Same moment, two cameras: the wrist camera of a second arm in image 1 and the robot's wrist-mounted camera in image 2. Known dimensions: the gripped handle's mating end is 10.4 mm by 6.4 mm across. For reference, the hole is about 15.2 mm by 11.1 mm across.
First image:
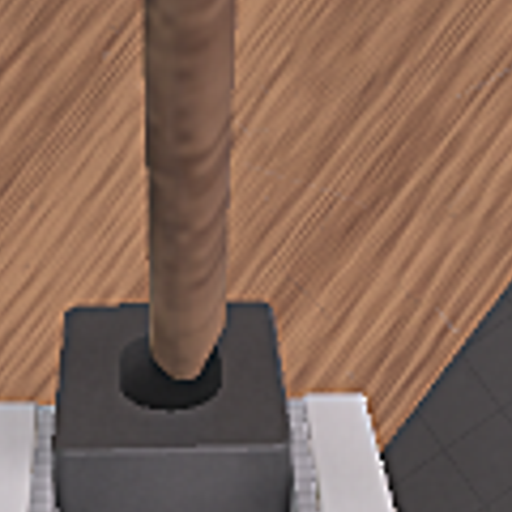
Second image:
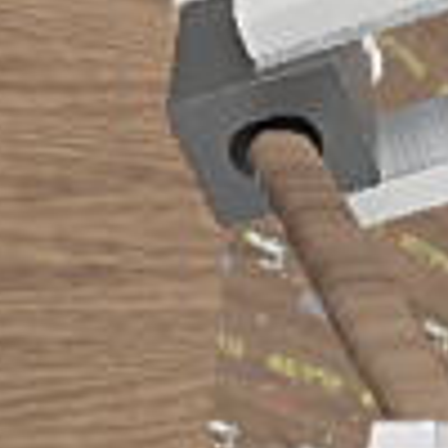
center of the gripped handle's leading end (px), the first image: [187, 358]
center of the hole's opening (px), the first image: [170, 369]
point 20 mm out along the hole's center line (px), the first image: [166, 205]
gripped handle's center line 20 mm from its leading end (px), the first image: [188, 223]
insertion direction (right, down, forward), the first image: [0.01, 0.85, 0.53]
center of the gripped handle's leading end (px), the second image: [274, 142]
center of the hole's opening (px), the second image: [276, 147]
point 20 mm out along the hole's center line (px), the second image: [274, 218]
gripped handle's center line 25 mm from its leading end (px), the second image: [315, 215]
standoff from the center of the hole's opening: 1.7 mm
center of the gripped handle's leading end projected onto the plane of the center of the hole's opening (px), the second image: [274, 137]
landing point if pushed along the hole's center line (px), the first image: [188, 371]
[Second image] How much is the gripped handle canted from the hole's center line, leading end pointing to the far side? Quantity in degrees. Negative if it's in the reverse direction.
6.3
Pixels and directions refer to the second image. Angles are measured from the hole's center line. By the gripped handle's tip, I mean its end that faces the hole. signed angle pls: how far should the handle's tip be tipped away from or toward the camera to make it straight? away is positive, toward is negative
-6.3°
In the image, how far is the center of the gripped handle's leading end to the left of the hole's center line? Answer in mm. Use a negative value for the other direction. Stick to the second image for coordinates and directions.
0.2
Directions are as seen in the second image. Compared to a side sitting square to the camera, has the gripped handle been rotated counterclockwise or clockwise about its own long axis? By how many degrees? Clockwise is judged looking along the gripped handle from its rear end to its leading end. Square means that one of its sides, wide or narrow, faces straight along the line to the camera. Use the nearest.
28.7° clockwise
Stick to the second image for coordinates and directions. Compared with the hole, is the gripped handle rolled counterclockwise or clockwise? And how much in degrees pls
23.4° clockwise
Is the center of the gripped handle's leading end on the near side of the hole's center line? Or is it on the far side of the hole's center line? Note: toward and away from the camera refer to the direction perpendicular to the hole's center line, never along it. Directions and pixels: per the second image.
near side
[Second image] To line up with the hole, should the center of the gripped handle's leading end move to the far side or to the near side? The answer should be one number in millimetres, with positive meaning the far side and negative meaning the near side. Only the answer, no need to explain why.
2.0
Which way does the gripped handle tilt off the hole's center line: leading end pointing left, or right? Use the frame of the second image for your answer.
left
